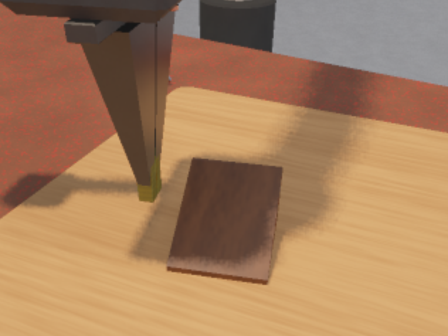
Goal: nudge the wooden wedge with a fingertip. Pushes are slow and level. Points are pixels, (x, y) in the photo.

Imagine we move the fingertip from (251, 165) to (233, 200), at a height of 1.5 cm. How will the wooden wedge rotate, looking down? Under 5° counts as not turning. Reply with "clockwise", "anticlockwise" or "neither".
neither
